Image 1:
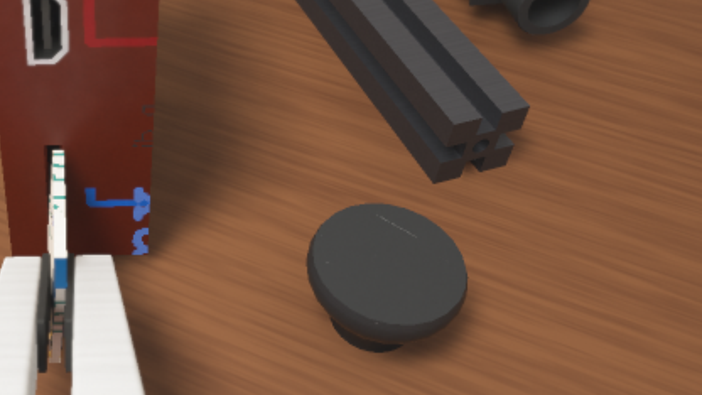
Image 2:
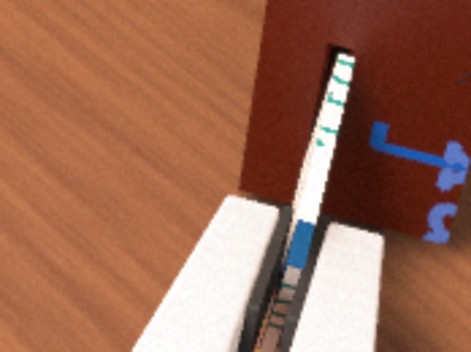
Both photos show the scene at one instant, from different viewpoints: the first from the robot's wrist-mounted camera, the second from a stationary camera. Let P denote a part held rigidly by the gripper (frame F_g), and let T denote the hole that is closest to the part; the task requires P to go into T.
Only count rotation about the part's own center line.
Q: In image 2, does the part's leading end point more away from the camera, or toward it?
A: Away
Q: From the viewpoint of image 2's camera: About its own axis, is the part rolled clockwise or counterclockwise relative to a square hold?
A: Clockwise
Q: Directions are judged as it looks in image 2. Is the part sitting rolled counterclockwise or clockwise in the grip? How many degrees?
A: 4° clockwise
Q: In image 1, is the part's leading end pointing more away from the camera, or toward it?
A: Away
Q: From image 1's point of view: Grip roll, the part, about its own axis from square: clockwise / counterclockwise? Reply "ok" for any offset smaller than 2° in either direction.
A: Clockwise
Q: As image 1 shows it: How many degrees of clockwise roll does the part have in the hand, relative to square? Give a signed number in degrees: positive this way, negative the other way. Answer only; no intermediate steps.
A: 4
